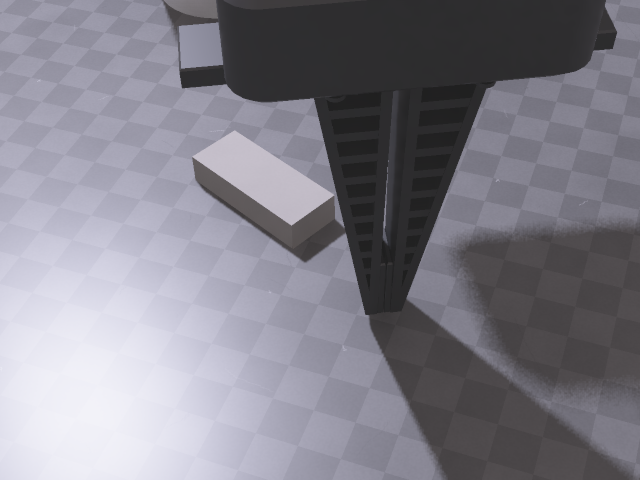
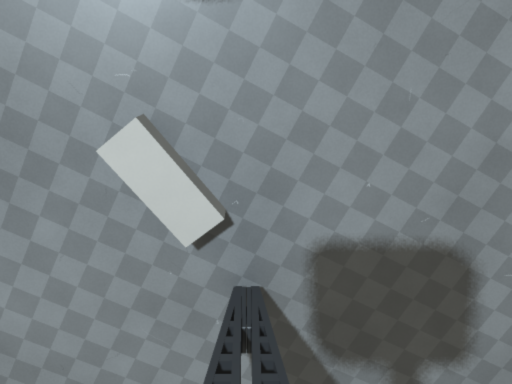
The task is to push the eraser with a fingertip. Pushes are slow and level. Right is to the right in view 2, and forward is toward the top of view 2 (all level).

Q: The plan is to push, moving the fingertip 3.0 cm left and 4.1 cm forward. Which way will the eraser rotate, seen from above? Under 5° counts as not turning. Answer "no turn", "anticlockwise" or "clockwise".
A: clockwise
